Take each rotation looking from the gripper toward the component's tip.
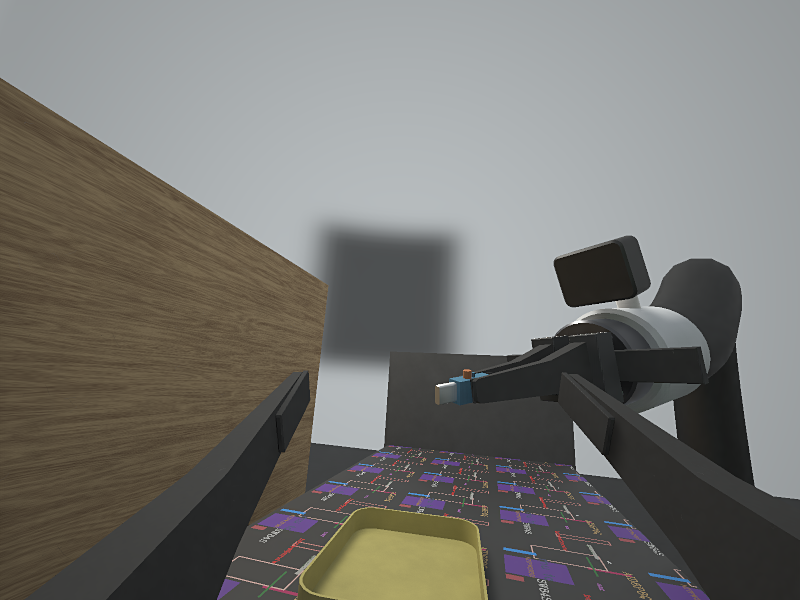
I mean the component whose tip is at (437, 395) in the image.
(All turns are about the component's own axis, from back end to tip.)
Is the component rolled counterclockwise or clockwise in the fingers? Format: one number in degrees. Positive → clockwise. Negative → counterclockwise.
-10.9
